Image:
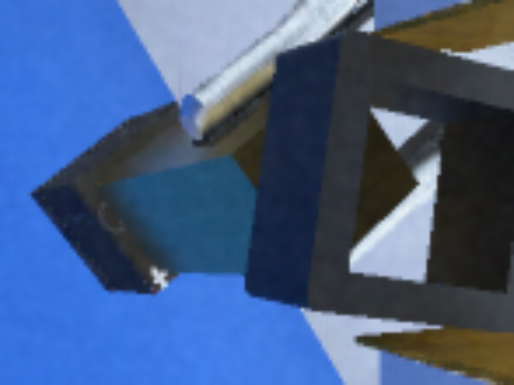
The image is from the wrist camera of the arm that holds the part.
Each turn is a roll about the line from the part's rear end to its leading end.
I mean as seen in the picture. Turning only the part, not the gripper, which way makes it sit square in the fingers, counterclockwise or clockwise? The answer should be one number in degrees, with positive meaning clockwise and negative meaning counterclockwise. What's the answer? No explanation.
-10

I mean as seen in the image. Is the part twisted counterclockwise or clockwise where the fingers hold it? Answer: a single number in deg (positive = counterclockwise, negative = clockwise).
-10

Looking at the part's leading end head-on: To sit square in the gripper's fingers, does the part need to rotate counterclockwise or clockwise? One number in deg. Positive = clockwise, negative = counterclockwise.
10
